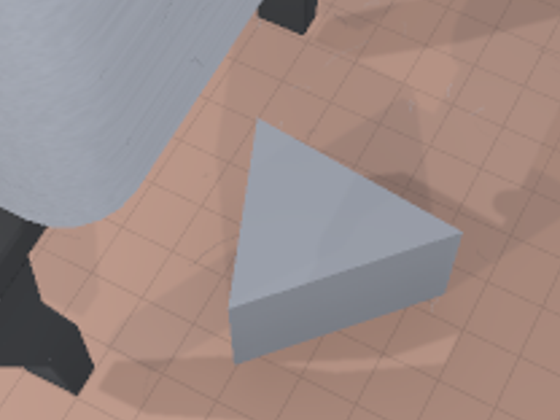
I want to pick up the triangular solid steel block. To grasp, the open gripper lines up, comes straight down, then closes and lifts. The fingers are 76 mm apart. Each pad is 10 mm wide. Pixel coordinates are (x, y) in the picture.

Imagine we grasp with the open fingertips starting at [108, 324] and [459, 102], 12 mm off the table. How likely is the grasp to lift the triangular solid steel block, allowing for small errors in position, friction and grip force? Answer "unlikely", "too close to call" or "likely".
too close to call
